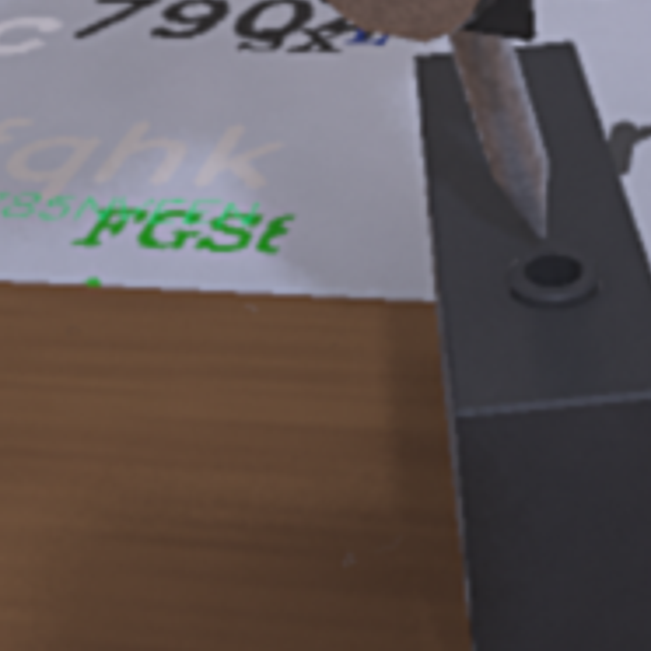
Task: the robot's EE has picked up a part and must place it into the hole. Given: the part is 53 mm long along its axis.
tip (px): [541, 236]
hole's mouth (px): [553, 270]
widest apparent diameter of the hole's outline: 60 px
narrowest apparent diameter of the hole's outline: 33 px
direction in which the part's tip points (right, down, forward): [0.29, 0.78, 0.55]
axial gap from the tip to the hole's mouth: 0.0009 m
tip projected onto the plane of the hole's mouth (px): [541, 244]
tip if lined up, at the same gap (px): [553, 262]
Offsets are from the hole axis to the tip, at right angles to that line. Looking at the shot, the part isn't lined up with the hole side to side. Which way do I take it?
Right
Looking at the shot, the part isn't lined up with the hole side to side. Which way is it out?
Left
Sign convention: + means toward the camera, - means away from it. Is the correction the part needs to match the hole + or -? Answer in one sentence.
The correction is +.
